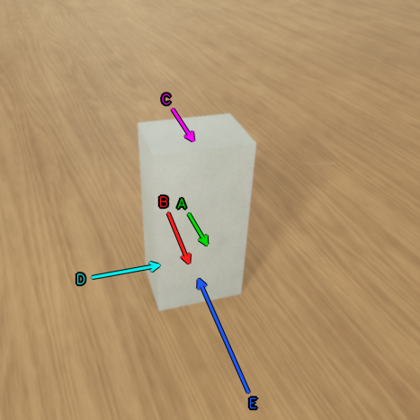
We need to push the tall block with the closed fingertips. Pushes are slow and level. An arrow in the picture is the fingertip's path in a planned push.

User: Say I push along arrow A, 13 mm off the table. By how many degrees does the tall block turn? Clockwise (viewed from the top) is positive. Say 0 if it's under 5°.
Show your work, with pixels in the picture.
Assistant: The push goes from (188, 214) to (206, 243).
In the picture, it goes mostly down.
The center of mass is at (193, 215). Projected to the push's height, it's at (192, 256).
The push's line passes right of the center of mass.
Pushing down, right of the center of mass, turns it clockwise.
Answer: 14
